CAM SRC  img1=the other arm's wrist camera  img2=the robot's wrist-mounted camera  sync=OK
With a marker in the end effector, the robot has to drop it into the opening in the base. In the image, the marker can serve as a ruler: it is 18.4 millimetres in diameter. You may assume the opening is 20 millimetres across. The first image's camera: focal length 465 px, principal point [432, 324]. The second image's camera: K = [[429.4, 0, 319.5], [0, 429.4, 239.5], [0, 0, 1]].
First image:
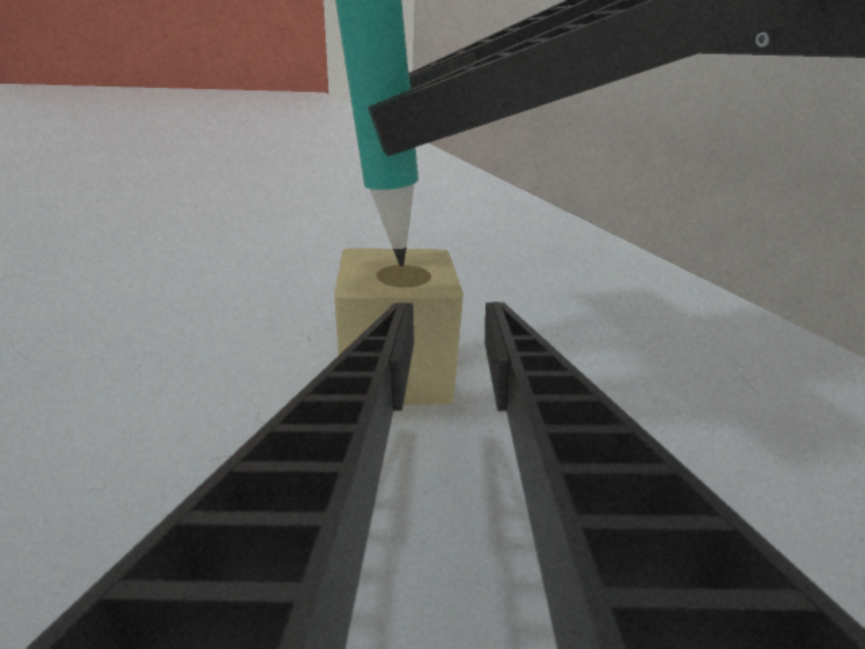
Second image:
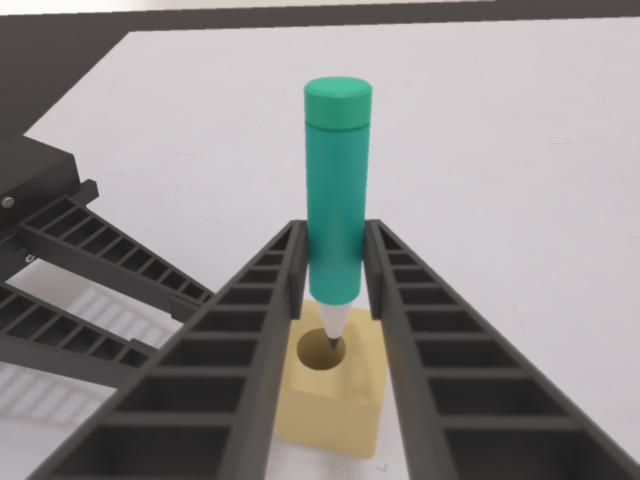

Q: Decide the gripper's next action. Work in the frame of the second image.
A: Swing the marker's tail end 8° to the near side, pivoting on its leading end. Move the marker 5 mm left and 1 mm to the far side. Then push it straight in.
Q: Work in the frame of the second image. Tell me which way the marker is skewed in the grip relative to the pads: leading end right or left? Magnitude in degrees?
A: Left, 1°
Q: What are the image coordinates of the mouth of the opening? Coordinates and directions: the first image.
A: [403, 275]
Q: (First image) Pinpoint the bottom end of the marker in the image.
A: [401, 265]
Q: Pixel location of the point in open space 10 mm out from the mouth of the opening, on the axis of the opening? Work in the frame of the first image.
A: [404, 249]
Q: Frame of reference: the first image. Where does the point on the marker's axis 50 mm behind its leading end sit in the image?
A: [383, 118]
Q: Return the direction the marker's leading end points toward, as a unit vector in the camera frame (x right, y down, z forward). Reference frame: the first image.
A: [0.08, 0.85, 0.52]
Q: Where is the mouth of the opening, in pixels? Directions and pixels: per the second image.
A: [321, 348]
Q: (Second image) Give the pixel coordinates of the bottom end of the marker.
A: [333, 346]
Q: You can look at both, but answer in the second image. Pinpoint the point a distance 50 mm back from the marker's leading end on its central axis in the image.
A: [335, 242]
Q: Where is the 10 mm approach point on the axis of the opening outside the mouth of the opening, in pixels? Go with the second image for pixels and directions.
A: [320, 333]
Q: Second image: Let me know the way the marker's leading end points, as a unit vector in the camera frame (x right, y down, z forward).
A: [0.01, 0.83, 0.56]
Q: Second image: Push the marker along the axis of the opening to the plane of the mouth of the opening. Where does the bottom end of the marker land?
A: [333, 349]
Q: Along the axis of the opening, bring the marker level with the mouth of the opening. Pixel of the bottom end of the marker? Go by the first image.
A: [401, 270]
